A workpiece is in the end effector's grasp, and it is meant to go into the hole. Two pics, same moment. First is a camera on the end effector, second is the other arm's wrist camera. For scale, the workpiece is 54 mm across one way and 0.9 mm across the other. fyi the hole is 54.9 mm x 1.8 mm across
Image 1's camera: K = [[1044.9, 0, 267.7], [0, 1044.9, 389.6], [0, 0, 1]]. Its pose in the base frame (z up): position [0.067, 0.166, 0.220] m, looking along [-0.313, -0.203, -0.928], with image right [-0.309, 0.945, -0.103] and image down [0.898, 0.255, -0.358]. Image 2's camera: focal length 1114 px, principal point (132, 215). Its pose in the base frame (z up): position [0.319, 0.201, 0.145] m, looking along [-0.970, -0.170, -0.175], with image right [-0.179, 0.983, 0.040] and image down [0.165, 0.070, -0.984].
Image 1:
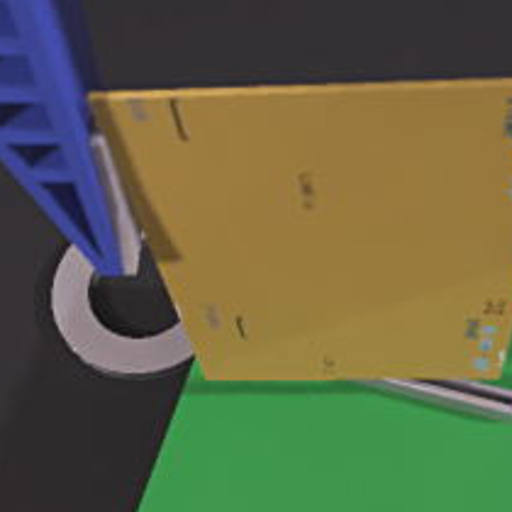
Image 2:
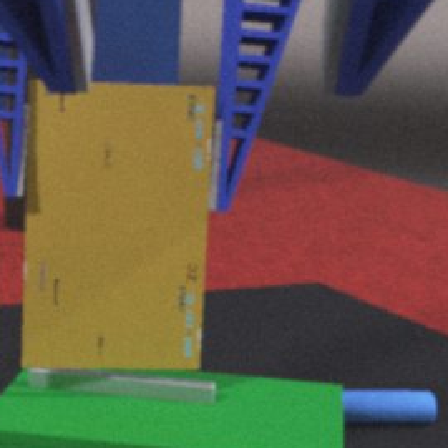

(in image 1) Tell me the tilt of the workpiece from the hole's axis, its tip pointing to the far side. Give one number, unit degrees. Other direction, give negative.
0.1
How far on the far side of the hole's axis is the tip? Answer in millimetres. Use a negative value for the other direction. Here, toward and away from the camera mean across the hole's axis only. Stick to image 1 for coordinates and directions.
-3.9
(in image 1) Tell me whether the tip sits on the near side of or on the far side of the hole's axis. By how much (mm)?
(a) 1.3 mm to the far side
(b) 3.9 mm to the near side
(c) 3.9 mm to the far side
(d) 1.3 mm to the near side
b
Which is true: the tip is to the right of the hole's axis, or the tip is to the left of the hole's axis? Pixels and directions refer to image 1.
left
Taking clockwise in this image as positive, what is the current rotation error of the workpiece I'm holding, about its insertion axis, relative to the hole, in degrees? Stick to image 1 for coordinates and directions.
-16.1°
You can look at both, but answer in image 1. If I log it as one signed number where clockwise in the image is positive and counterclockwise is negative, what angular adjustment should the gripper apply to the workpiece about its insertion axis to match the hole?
16.1°
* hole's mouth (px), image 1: (370, 364)
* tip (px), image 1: (350, 377)
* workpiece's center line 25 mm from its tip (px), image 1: (346, 321)
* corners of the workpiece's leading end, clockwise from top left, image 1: (213, 376), (490, 374), (491, 379), (213, 380)
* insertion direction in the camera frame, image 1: [0.10, 0.36, 0.93]
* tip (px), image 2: (111, 368)
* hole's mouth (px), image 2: (121, 375)
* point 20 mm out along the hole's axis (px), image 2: (123, 312)
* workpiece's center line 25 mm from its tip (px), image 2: (114, 288)
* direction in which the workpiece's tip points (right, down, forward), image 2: [-0.04, 0.98, 0.18]
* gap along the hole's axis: 3.5 mm
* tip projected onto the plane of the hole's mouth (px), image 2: (110, 379)
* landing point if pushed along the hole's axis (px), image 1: (351, 384)
